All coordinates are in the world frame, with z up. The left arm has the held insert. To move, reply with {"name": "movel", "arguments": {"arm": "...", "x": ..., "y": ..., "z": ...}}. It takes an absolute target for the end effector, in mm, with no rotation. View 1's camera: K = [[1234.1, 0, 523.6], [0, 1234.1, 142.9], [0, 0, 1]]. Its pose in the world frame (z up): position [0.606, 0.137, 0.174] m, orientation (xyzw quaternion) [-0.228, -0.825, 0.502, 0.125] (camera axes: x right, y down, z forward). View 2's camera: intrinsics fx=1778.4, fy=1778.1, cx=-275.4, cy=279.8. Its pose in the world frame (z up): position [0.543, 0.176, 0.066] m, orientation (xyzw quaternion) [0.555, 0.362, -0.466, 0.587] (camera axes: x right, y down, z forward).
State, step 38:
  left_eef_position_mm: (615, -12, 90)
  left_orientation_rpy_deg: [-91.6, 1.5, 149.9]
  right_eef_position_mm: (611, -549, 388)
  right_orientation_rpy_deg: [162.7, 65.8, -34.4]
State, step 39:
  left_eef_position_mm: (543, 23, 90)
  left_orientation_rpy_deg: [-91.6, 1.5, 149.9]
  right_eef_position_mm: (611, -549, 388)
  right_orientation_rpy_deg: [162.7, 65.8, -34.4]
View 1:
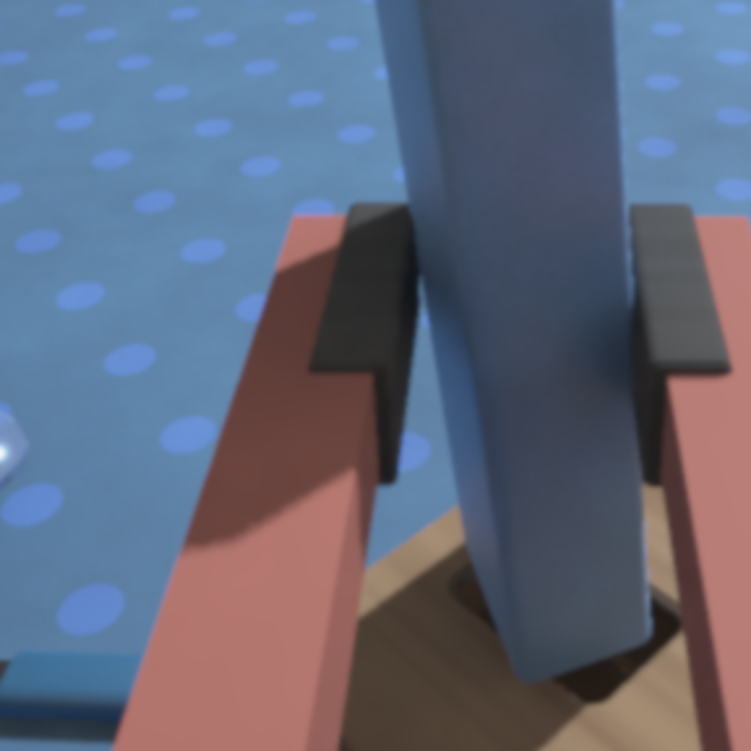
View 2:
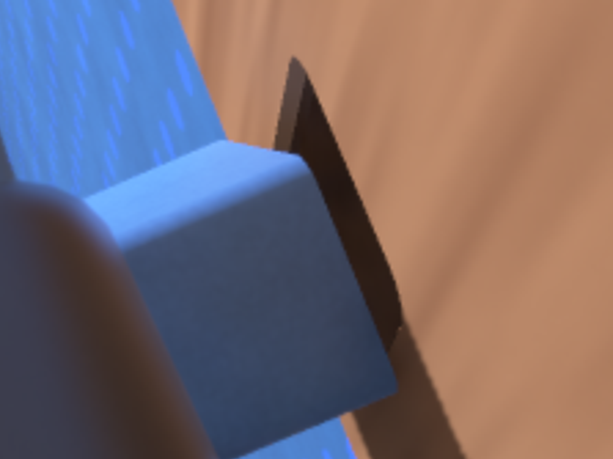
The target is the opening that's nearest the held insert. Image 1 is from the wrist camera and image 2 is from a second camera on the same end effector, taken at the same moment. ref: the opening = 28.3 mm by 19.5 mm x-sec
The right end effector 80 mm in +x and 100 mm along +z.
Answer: {"name": "movel", "arguments": {"arm": "right", "x": 691, "y": -549, "z": 488}}
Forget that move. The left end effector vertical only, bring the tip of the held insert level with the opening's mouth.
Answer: {"name": "movel", "arguments": {"arm": "left", "x": 543, "y": 23, "z": 88}}
